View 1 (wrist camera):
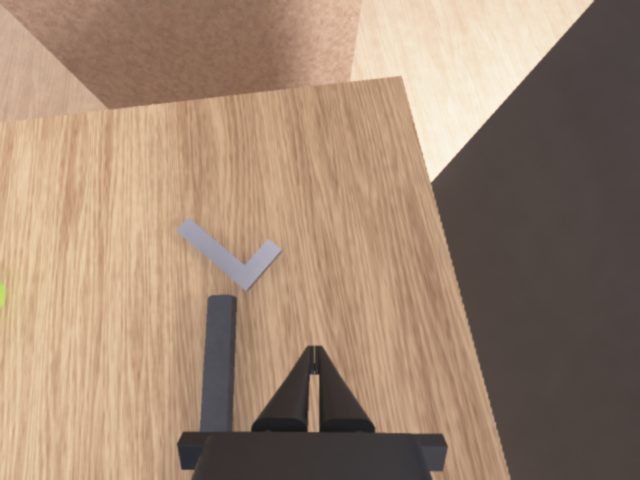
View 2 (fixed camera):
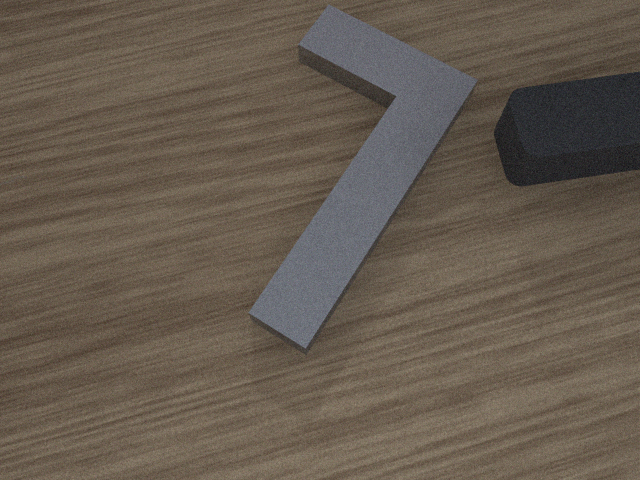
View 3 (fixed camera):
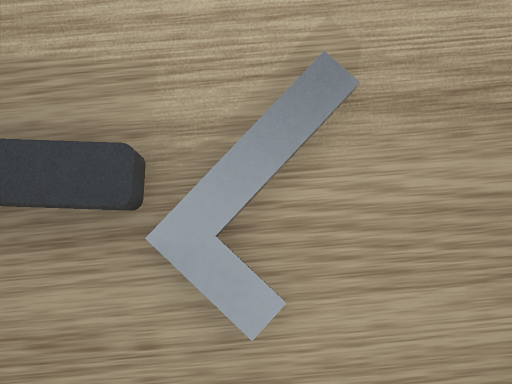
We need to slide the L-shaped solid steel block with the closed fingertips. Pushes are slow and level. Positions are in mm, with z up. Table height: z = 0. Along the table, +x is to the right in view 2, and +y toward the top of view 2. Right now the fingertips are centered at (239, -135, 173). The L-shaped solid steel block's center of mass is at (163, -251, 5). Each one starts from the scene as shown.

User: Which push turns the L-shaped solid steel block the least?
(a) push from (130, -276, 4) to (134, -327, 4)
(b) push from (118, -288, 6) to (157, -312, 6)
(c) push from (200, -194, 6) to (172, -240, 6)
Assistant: (c)

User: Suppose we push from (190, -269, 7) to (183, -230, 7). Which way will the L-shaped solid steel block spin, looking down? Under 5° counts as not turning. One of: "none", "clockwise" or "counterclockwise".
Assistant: counterclockwise

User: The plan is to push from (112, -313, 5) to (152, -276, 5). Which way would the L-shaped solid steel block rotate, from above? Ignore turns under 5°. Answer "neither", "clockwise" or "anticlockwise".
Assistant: anticlockwise
